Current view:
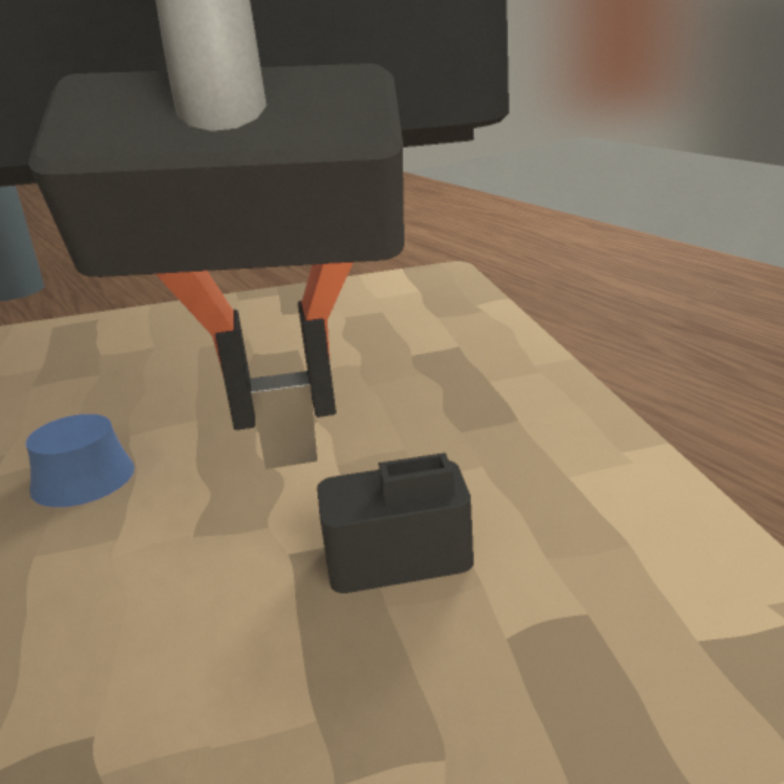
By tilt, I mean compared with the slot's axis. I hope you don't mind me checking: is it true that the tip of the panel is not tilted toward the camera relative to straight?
Yes
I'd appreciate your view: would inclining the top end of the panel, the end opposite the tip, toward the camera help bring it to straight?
No
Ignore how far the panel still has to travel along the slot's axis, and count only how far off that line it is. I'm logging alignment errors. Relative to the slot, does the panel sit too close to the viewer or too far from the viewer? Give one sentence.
It sits too close to the viewer.
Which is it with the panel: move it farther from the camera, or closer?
Move it farther from the camera, 2.5 mm.
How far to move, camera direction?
2.5 mm away from the camera.
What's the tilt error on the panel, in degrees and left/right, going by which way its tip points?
3° left
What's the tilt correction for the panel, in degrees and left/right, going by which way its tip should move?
3° right
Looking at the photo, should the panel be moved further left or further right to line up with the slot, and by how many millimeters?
Further right, 42.0 mm
